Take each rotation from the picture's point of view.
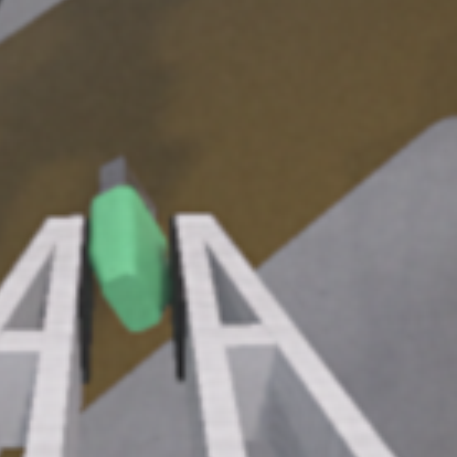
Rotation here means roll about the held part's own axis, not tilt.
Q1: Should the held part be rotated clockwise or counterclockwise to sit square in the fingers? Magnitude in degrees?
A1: Clockwise, 28 degrees
